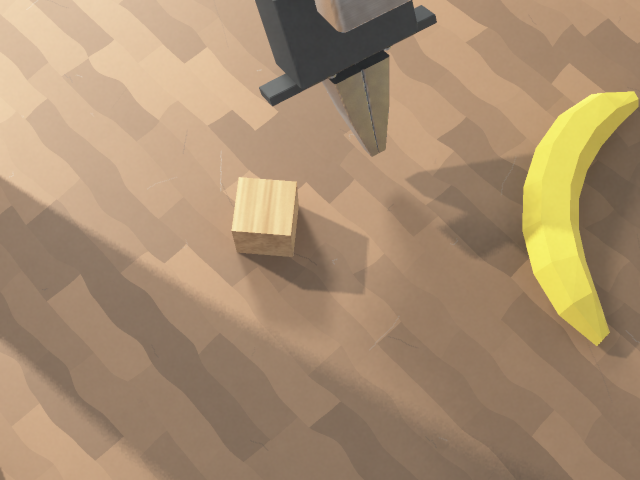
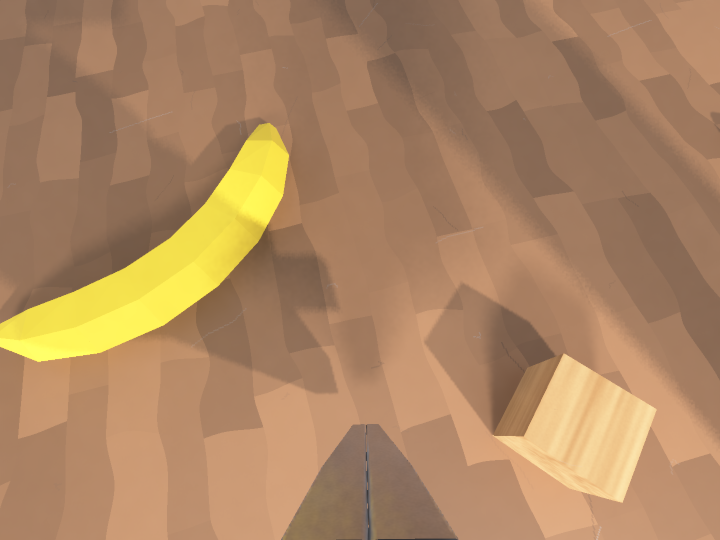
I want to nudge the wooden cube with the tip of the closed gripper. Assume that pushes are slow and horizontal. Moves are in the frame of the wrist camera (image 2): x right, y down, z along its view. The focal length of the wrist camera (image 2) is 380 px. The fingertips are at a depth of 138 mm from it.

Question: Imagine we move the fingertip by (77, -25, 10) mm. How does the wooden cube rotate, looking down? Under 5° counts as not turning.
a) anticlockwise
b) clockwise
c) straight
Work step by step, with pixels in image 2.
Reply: The push goes from (366, 436) to (563, 361).
In image 2, it goes mostly right.
The center of mass is at (566, 423). Projected to the push's height, it's at (572, 423).
The push's line passes above the center of mass.
Pushing right, above the center of mass, turns it clockwise.
Answer: b

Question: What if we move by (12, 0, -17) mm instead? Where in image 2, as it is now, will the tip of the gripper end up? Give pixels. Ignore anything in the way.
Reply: (404, 460)
